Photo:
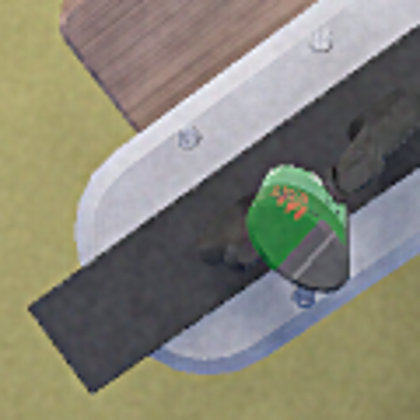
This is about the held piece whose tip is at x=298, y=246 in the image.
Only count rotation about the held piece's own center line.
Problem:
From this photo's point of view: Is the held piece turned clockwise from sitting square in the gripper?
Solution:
No

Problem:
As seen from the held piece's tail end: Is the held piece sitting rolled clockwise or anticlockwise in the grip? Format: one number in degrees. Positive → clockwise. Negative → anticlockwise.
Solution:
13

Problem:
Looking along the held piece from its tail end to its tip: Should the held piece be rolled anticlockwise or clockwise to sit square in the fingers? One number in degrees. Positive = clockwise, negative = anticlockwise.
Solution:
-13

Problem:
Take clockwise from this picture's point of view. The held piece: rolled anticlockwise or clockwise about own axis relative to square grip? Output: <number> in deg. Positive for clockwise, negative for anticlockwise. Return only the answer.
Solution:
-13
